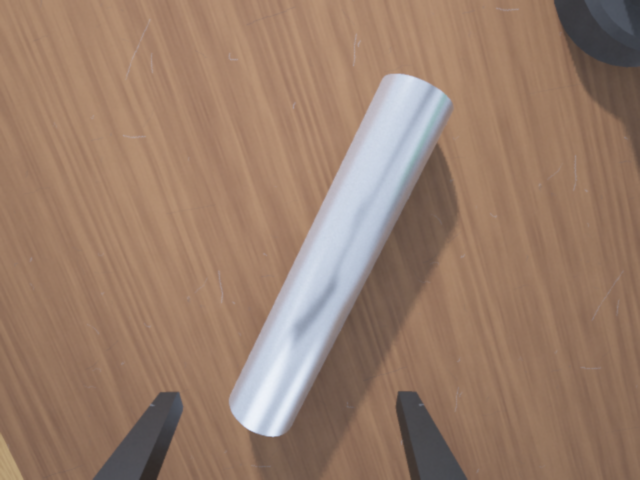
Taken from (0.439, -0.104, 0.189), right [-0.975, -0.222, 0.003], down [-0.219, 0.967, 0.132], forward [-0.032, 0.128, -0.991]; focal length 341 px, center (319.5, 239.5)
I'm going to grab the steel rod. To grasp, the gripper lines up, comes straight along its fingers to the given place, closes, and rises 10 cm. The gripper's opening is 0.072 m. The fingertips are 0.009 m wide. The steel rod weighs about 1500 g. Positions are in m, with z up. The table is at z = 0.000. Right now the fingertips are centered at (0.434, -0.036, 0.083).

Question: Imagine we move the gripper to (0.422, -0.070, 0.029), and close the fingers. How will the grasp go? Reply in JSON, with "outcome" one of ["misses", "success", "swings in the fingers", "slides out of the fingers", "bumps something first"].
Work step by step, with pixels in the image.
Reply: Open fingertips: (262, 273) and (412, 273)
Their height above the table: 0.029 m
Way in: clear.
The fingers overlap it by 0.010 m from their tips.
They meet a corner or a slope.
That's too steep for friction to hold.
Answer: {"outcome": "slides out of the fingers"}

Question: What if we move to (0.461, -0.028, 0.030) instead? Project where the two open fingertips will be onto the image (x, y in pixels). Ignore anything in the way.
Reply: (166, 337) and (313, 337)

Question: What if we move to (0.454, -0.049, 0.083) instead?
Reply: (126, 349) and (346, 348)
